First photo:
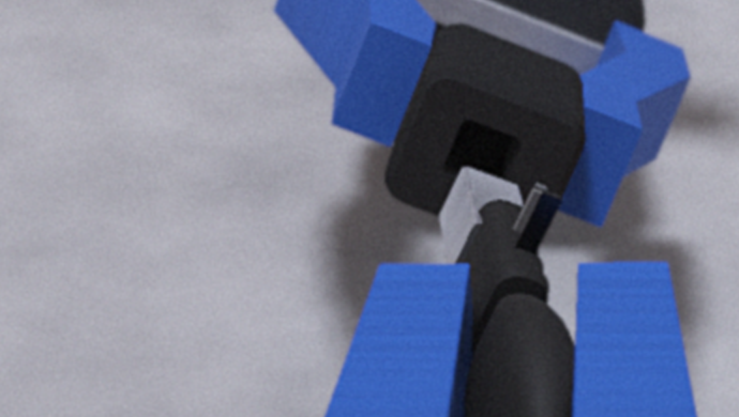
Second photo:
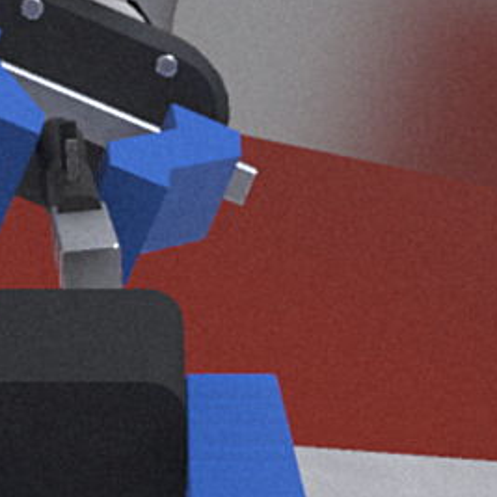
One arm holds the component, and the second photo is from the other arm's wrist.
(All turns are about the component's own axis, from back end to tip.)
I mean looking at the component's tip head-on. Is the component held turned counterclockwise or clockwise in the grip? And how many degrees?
Counterclockwise, 27 deg
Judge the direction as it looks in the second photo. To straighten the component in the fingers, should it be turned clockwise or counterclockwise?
Clockwise
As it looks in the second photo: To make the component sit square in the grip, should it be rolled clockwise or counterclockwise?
Clockwise
